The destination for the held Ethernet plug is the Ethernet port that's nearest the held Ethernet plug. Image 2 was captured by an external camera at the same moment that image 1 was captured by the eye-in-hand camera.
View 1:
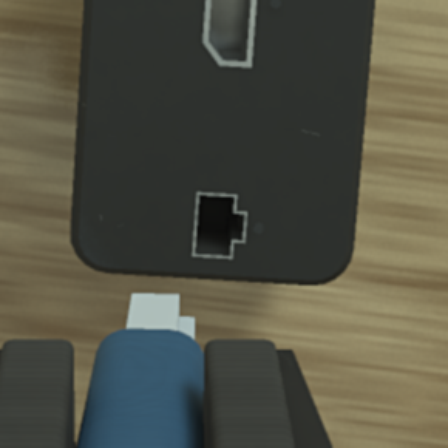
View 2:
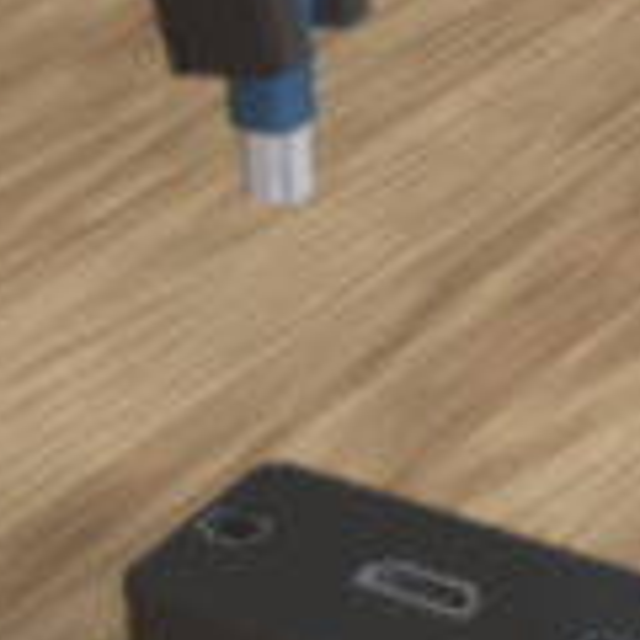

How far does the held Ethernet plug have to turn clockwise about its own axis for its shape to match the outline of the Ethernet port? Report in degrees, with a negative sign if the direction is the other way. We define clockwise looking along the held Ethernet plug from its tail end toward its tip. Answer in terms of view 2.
4
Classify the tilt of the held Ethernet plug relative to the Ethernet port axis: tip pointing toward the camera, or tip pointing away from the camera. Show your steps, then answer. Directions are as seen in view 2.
If it were straight, the held Ethernet plug would be seen about 64° from end-on
It's seen about 68° from end-on
Its tail end leans 68 - 64 = 4° away from the camera, so its tip points toward the camera
=> toward
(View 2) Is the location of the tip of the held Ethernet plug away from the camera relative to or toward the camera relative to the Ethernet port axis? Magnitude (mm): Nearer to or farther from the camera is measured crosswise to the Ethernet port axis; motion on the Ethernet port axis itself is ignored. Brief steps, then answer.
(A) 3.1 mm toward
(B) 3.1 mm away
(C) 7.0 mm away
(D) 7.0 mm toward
View 2: tip at (277, 194), Ethernet port at (234, 525)
View 1: tip at (155, 332), Ethernet port at (214, 225)
Let g be the gap along the axis, d the offset away from view 2's camera, and s the offset to the right in view 2
s ≈ 12.2 mm
In view 2 it looks 62.8 mm out along the axis: 0.84 g + 0.54 d - 0.01 s = 62.8
In view 1 it looks -11.0 mm across the axis (right is positive): -0.93 d - 0.37 s = -11.0
Solving: g = 70.4 mm, d = 7.0 mm
=> C
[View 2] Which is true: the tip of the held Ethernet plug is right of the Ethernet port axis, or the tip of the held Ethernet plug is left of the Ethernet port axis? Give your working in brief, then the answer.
Tip at (277, 194), Ethernet port at (234, 525)
Gap along the axis ≈ 70.2 mm
Pushed straight in, it lands at (293, 504)
Its miss has a component of 60.0 px right
Scale that way ≈ 4.92 px/mm
Offset = 60.0 / 4.92 = 12.2 mm
=> right
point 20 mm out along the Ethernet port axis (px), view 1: (221, 259)
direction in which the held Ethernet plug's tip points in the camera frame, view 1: [0.06, -0.16, 0.98]
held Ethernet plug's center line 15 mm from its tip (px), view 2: (272, 121)
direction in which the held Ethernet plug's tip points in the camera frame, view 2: [0.02, 0.88, 0.47]
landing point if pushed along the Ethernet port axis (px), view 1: (151, 192)
